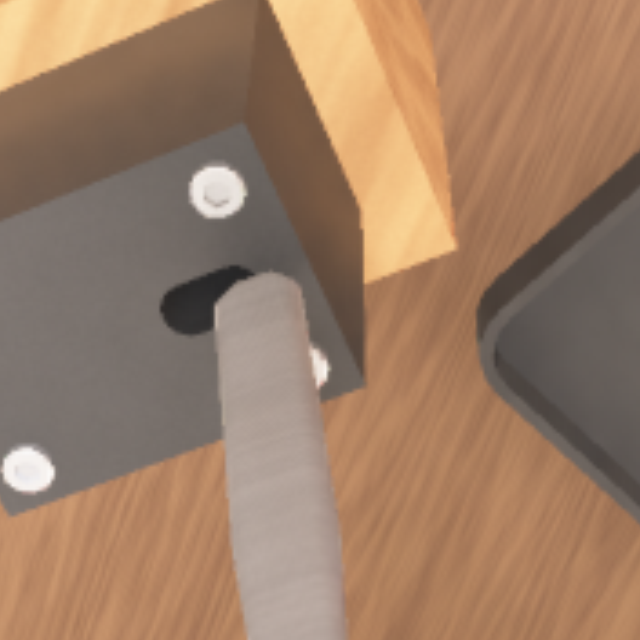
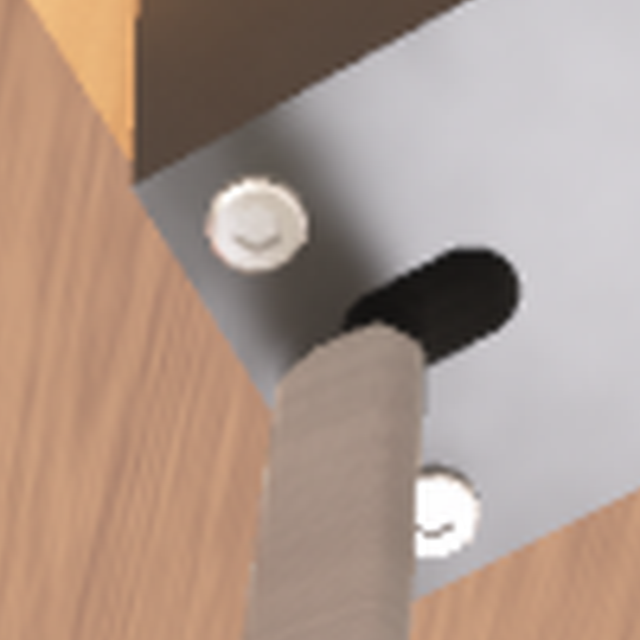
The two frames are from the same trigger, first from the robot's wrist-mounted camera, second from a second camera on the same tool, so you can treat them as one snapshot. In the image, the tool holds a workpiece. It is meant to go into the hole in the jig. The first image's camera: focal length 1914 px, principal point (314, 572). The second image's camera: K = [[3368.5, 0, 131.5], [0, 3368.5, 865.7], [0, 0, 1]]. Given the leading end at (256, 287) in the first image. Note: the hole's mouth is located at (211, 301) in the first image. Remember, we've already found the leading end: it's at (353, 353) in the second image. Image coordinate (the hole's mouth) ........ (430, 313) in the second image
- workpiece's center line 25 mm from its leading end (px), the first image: (269, 398)
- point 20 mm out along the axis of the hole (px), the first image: (200, 388)
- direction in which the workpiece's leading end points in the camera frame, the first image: [-0.08, -0.56, 0.83]
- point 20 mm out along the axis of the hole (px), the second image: (452, 464)
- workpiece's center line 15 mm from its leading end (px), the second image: (341, 467)
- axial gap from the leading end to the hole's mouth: 0.4 mm
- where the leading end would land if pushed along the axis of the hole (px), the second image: (353, 350)
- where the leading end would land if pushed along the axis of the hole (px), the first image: (256, 285)
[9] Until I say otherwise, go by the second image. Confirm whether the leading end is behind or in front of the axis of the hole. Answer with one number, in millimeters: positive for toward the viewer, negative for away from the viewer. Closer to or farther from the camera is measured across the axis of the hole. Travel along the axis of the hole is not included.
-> -1.7
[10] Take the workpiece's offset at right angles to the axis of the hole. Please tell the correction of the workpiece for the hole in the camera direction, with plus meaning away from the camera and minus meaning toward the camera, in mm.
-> -1.7 mm
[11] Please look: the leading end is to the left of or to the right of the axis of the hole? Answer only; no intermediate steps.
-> left
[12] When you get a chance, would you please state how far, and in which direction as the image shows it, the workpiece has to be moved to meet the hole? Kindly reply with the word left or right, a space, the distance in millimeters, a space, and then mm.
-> right 4.9 mm
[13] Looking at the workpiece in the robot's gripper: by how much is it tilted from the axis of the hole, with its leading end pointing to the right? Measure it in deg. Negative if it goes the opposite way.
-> 5
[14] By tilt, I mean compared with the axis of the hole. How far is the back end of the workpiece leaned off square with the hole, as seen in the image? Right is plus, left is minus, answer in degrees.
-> -5°
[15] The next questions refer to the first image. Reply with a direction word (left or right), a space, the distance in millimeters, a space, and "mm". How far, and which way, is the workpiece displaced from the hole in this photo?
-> right 4.6 mm
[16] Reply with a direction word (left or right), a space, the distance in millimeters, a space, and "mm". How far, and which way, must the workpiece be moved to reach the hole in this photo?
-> left 4.6 mm
